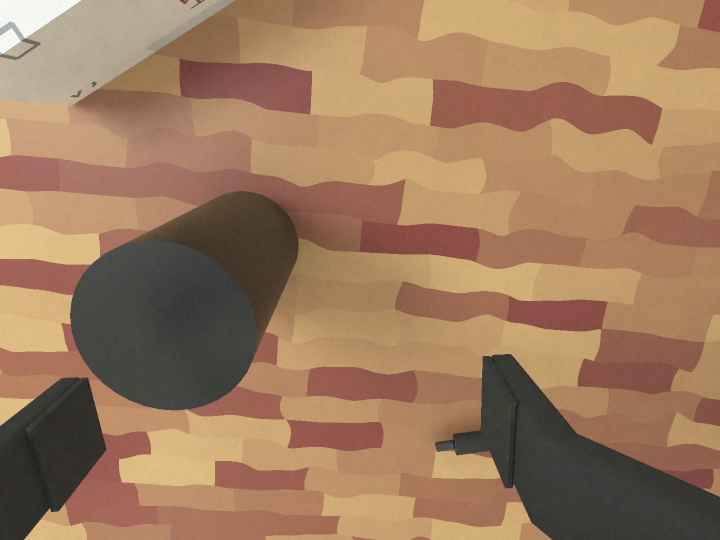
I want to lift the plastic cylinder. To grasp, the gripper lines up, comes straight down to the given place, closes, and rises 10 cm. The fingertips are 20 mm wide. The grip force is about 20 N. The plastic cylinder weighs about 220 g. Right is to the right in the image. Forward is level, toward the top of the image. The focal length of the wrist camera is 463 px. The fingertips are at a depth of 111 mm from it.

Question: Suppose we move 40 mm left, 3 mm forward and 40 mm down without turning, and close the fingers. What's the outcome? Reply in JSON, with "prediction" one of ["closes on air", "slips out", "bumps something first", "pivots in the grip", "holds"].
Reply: {"prediction": "holds"}

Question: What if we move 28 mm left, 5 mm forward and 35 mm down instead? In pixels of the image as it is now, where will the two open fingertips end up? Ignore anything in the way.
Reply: (65, 335) and (363, 318)
